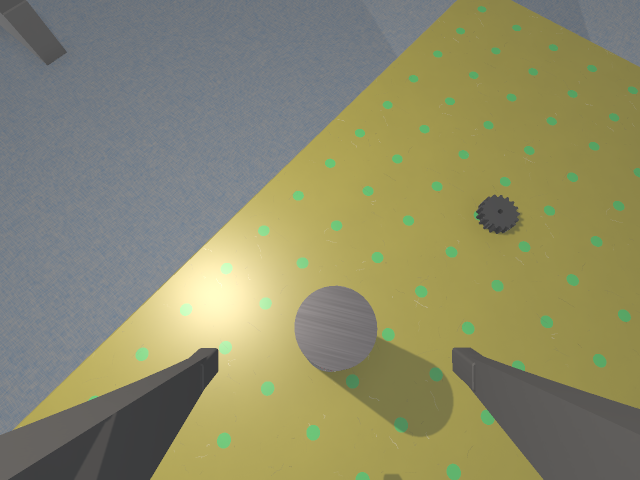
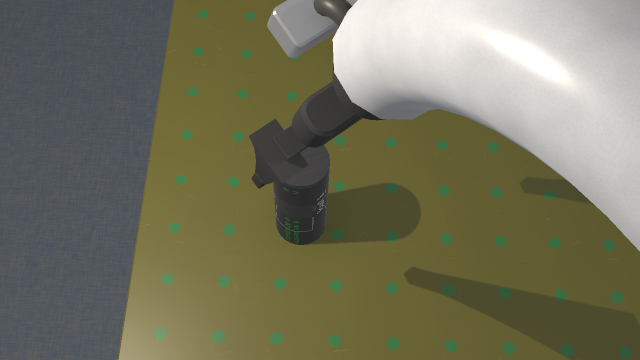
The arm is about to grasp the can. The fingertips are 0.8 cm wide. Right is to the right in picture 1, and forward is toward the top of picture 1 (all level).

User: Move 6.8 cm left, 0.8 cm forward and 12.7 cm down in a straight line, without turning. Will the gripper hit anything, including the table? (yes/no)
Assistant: yes
